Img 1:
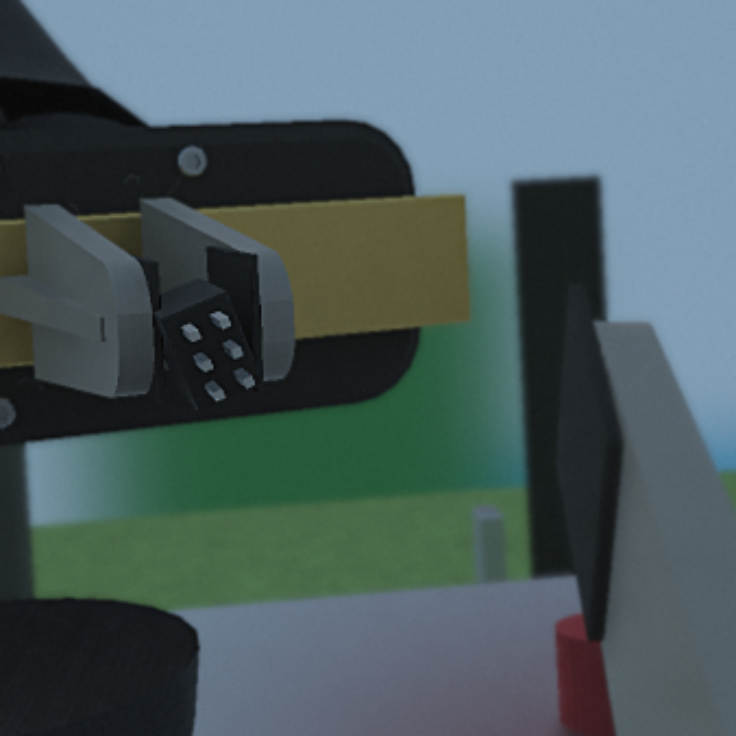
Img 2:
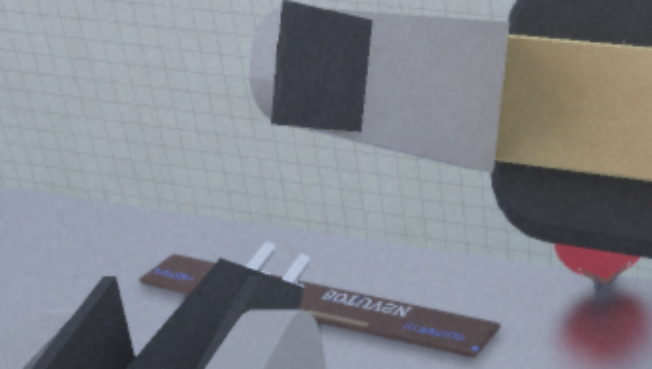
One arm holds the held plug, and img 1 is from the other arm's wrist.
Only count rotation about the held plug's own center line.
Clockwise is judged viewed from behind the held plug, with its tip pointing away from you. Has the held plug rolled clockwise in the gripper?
yes
